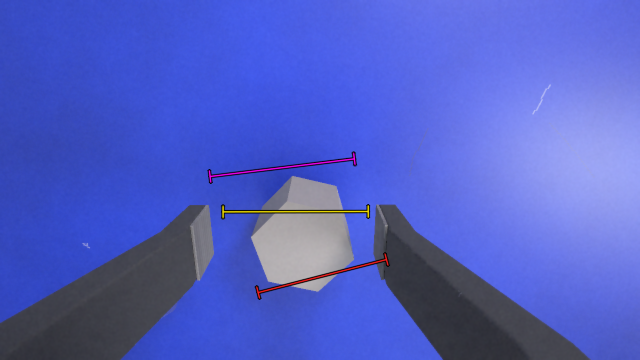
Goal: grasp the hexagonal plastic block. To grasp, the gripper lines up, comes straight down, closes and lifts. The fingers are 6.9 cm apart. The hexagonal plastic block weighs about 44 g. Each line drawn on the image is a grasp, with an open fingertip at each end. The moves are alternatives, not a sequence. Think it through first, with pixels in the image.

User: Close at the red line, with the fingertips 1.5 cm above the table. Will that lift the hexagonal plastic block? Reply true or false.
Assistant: Open fingertips: (258, 292) and (386, 259)
Way in: clear.
The fingers overlap it by 2.0 cm from their tips.
They meet a corner or a slope.
That's too steep for friction to hold.
Answer: false

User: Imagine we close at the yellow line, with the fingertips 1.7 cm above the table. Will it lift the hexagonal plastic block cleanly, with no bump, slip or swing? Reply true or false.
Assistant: Open fingertips: (223, 211) and (368, 211)
Way in: clear.
The fingers overlap it by 1.7 cm from their tips.
Width at the pads: 4.3 cm
Once gripped, the pads press on it about 10° from head-on.
Weight: about 44 g
Center of mass: (304, 230), 1.1 cm horizontally from the middle of where it's gripped
The pads can hold that.
Answer: true
